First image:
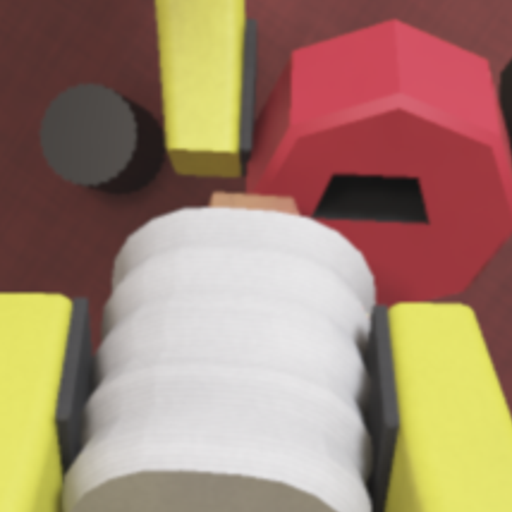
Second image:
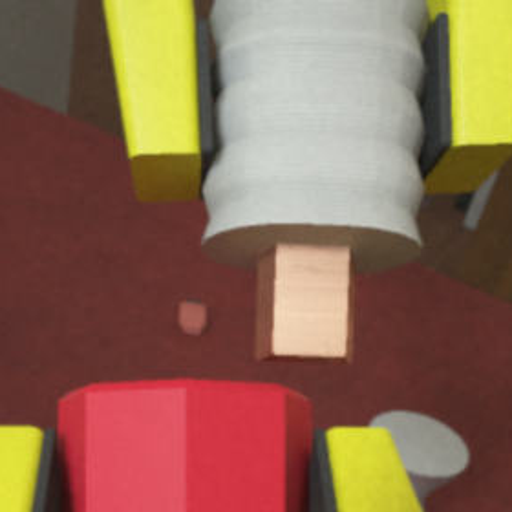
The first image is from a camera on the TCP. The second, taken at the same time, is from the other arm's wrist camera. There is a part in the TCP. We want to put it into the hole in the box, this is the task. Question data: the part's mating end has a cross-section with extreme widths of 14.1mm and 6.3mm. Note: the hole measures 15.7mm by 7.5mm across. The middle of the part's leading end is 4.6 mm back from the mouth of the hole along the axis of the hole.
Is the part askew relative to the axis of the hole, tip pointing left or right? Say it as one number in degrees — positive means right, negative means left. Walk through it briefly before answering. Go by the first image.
Tip at [252, 214]
30 mm back along its center line: [231, 387]
If it were straight, that would be at [242, 385]
The difference has a component of 10.6 px left
At about 9.16 px/mm, that's 10.6 / 9.16 = 1.2 mm
Its back end leans asin(1.2 / 30) = 2° that way, so its tip points right
Answer: 2

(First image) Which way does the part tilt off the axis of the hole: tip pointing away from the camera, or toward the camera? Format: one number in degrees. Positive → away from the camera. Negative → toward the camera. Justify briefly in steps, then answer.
If it were straight, the part would be seen about 38° from end-on
It's seen about 39° from end-on
Its back end leans 39 - 38 = 1° away from the camera, so its tip points toward the camera
Answer: -1

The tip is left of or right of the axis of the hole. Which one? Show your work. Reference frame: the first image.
Tip at [252, 214], hole at [372, 198]
Gap along the axis ≈ 4.6 mm
Pushed straight in, it lands at [254, 191]
Its miss has a component of 118.6 px left
Scale that way ≈ 7.8 px/mm
Offset = 118.6 / 7.8 = 15.2 mm
Answer: Left

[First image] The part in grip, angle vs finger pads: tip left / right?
Right
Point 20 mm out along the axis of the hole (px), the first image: [377, 303]
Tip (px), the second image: [306, 359]
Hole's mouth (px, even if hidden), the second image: [198, 391]
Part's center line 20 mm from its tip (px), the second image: [311, 217]
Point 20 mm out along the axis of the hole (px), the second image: [198, 249]
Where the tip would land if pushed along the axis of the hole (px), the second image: [306, 391]

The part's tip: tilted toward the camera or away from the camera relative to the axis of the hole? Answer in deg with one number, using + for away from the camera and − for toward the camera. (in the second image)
-1
